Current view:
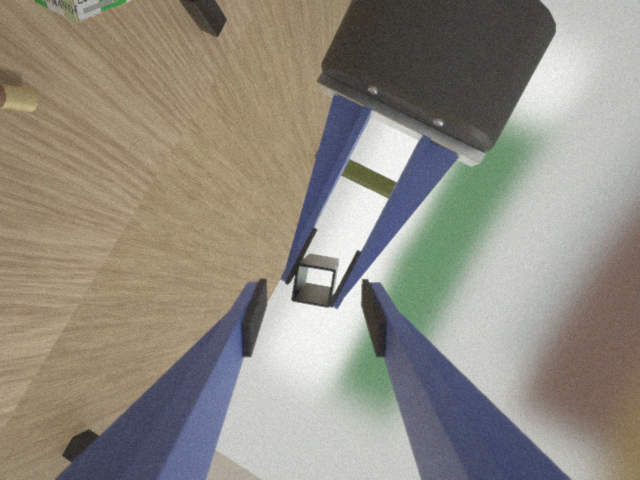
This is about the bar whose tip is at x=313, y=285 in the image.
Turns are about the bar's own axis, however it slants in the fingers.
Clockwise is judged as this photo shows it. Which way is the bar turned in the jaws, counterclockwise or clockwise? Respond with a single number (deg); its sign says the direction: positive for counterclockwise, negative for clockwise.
17.8
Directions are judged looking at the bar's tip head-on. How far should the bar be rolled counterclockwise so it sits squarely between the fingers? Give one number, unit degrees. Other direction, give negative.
-17.8
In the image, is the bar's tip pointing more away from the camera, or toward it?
Toward
